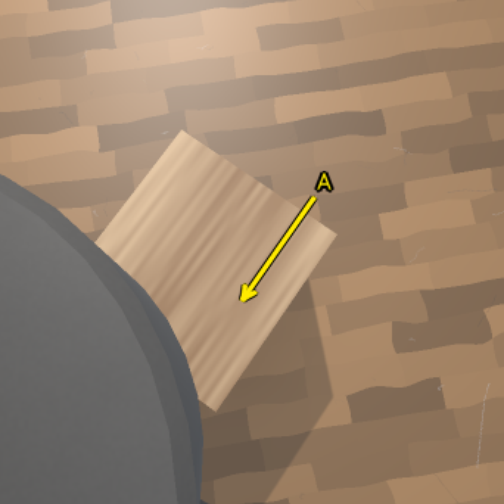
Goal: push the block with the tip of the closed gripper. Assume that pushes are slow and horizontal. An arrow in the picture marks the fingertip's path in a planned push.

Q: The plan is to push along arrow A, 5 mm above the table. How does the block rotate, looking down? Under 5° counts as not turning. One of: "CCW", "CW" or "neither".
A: CW
